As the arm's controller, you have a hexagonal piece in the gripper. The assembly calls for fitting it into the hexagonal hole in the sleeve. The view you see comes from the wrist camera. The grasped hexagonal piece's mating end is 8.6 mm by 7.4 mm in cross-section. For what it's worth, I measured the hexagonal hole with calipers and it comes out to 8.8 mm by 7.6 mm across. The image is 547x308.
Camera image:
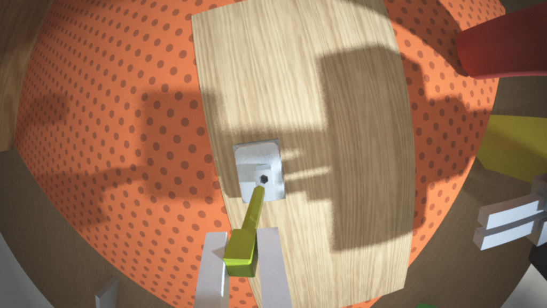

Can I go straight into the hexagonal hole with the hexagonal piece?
No. Swing the hexagonal piece's rear end 10° nearer to the camera, pivoting on its tip. Turn it 3° anticlockwise, as seen from its rear end. Move the hexagonal piece 0.8 mm to the right and 1.8 mm further from the camera. Then guide it straight in.
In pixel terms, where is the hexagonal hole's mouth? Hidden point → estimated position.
x=263, y=179
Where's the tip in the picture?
x=259, y=190
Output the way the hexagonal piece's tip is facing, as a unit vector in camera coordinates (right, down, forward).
[0.07, -0.31, 0.95]
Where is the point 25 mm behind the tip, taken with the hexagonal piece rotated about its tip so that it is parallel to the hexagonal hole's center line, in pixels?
x=255, y=203
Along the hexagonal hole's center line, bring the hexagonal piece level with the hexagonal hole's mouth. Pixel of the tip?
x=263, y=177
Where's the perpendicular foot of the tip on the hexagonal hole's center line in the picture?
x=260, y=192
